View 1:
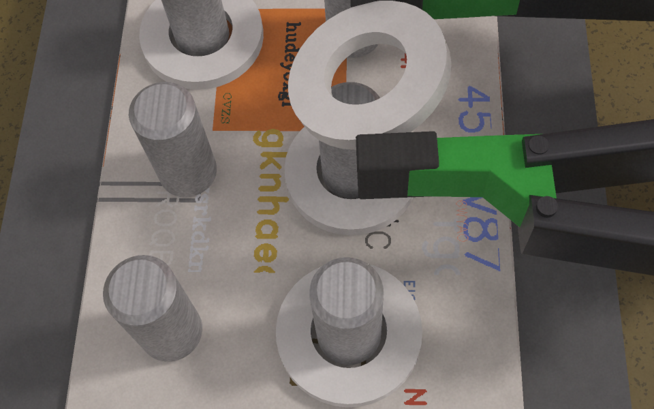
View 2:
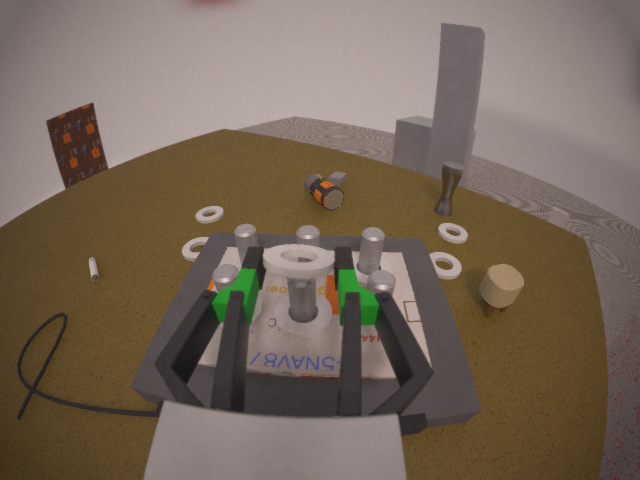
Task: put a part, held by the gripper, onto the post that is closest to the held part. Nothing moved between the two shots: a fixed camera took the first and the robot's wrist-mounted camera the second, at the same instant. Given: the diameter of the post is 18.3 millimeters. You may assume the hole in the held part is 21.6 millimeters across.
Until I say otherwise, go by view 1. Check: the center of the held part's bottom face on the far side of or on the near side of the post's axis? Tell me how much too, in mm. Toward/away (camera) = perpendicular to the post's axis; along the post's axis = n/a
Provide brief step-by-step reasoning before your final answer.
View 1: lower end at (371, 79), post at (349, 107)
View 2: lower end at (298, 263), post at (301, 274)
Let g be the gap along the axis, d the offset away from view 1's camera, and s the offset to the right in view 1
s ≈ 5.7 mm
In view 1 it looks 6.8 mm out along the axis: 0.51 g + 0.86 d - 0.02 s = 6.8
In view 2 it looks 6.6 mm out along the axis: 0.73 g - 0.08 d - 0.67 s = 6.6
Solving: g = 14.2 mm, d = -0.4 mm
Answer: near side, 0.4 mm
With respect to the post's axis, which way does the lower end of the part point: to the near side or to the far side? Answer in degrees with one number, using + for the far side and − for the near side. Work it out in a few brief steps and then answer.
Lower end at (371, 79)
10 mm back along its center line: (358, 55)
If it were straight, that would be at (371, 56)
The difference has a component of 2.2 px to the far side
At about 3.47 px/mm, that's 2.2 / 3.47 = 0.6 mm
Its top leans asin(0.6 / 10) = 3° that way, so its lower end points to the near side
Answer: -3
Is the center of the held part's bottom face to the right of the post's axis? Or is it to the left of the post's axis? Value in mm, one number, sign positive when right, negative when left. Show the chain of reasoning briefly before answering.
Lower end at (371, 79), post at (349, 107)
Gap along the axis ≈ 14.2 mm
Pushed straight on, it lands at (370, 108)
Its miss has a component of 21.2 px right
Scale that way ≈ 3.74 px/mm
Offset = 21.2 / 3.74 = 5.7 mm
Answer: 5.7
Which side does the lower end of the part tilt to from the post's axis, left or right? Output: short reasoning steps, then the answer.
Lower end at (371, 79)
10 mm back along its center line: (358, 55)
If it were straight, that would be at (371, 56)
The difference has a component of 13.2 px left
At about 4.14 px/mm, that's 13.2 / 4.14 = 3.2 mm
Its top leans asin(3.2 / 10) = 19° that way, so its lower end points right
Answer: right
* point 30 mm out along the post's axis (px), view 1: (347, 41)
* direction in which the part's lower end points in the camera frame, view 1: [0.36, 0.44, 0.82]
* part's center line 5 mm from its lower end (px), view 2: (299, 255)
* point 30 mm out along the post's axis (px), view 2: (299, 235)
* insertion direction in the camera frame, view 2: [0.00, 0.81, 0.58]
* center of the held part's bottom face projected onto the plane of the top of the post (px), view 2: (299, 281)
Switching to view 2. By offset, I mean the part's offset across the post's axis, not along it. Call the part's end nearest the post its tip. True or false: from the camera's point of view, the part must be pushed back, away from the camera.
True
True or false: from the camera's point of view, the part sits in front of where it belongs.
True
